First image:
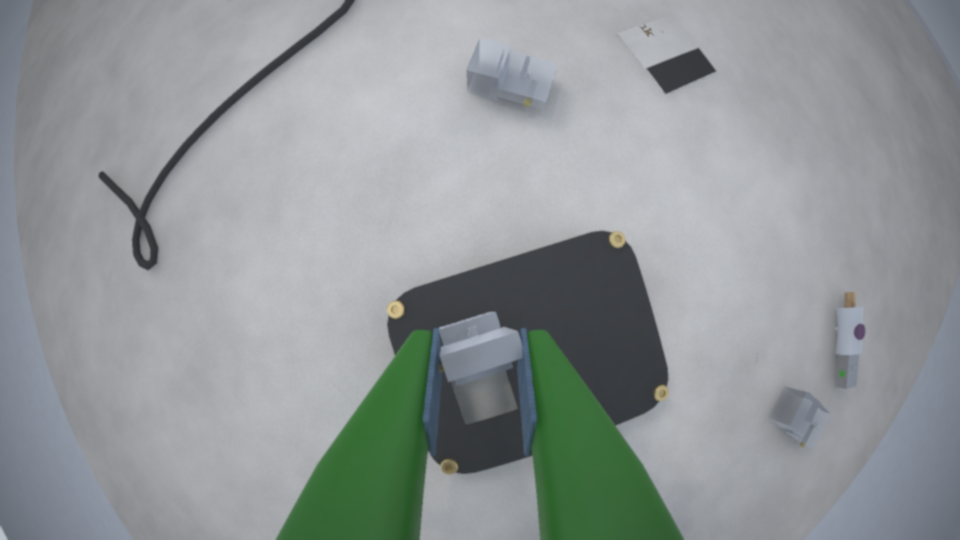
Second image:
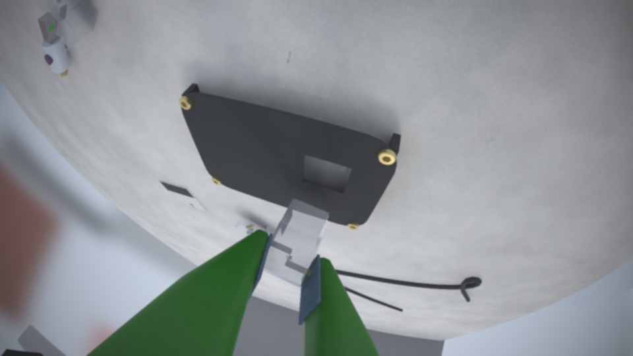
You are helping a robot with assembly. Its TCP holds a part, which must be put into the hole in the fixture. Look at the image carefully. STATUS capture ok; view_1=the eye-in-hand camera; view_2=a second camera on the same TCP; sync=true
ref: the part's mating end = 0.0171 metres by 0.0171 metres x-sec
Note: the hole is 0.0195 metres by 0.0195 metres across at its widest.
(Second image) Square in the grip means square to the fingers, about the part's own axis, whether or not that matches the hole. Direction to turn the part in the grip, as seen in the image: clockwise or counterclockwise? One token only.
clockwise

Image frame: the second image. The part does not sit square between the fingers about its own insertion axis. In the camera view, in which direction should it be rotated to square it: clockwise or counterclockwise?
Clockwise

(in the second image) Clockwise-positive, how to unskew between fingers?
+17°

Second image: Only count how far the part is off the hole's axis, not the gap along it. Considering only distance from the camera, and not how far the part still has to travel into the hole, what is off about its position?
It is too far from the camera

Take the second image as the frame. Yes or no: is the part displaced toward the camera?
No

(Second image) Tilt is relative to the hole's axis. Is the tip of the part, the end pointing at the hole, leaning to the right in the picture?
Yes
